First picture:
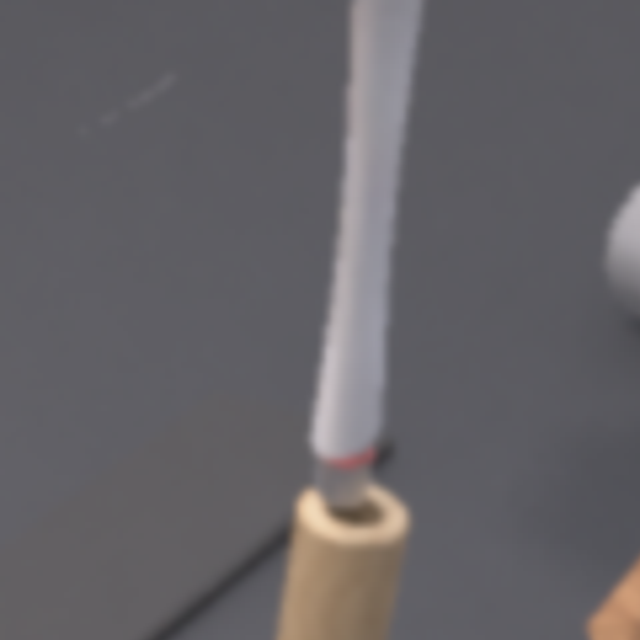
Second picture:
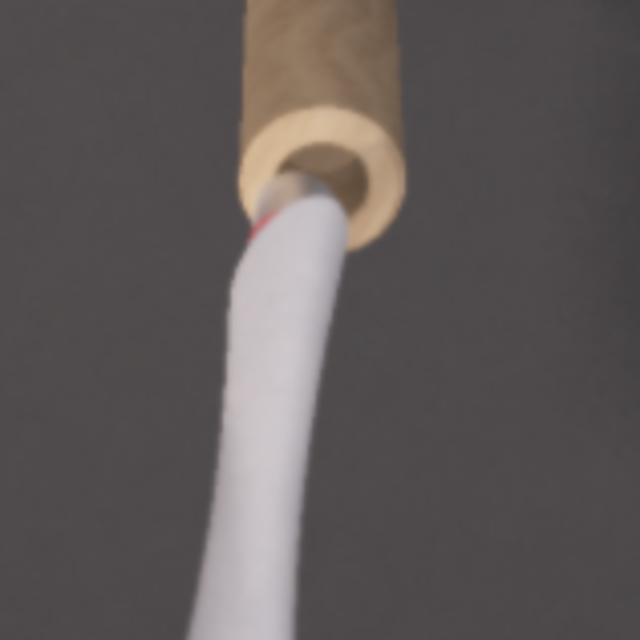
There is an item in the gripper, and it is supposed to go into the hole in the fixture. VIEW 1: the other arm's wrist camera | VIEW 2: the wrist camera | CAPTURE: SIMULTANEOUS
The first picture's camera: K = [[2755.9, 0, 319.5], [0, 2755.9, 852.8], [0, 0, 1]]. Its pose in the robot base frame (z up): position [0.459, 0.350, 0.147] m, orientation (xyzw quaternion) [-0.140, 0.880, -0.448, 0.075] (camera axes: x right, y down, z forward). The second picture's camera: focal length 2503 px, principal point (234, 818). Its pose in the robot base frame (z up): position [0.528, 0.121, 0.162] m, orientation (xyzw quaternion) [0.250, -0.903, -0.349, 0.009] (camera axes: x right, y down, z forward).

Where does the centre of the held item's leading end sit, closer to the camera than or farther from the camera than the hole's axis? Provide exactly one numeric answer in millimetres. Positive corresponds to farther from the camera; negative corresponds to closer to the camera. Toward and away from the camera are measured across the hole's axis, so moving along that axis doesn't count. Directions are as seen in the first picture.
-0.5
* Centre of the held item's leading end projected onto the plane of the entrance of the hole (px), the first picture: (338, 510)
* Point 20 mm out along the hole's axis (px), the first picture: (396, 267)
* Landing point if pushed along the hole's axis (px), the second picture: (296, 189)
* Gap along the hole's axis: 1.6 mm
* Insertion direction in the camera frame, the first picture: [-0.14, 0.77, 0.62]
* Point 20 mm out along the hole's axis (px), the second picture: (324, 419)
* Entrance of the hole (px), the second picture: (322, 187)
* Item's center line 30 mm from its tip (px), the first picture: (377, 116)
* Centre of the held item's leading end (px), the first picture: (341, 492)
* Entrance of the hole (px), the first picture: (354, 509)
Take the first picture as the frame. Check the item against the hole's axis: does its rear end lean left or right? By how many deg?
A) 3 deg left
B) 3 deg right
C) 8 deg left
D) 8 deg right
A
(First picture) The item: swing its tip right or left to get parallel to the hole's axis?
Left
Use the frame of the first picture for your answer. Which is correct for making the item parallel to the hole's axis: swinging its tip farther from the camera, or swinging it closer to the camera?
Closer
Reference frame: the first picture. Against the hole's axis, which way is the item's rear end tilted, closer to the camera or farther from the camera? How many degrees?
Closer, 2 deg
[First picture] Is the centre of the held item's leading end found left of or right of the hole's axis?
Left
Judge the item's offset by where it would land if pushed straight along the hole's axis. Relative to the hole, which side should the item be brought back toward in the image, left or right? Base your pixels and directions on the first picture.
Right
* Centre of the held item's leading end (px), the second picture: (296, 206)
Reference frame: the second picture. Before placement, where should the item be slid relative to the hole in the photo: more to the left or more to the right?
It should be slid more to the right.
